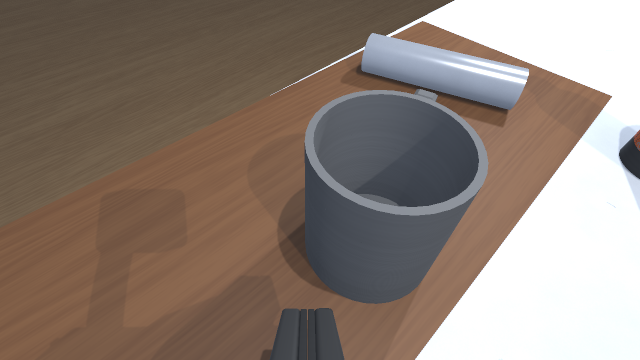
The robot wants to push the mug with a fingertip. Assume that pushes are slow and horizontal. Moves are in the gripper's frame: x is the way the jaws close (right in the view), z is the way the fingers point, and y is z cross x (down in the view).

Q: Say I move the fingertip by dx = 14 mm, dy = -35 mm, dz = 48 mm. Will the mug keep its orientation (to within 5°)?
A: No

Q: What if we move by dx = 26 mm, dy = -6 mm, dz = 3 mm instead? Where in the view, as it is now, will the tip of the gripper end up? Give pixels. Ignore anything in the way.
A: (383, 309)

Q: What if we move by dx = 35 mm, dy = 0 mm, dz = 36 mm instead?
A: (384, 275)

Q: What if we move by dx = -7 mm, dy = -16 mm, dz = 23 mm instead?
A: (291, 255)

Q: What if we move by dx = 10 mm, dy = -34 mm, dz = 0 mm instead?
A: (339, 237)

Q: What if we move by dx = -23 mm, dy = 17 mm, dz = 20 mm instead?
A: (251, 332)
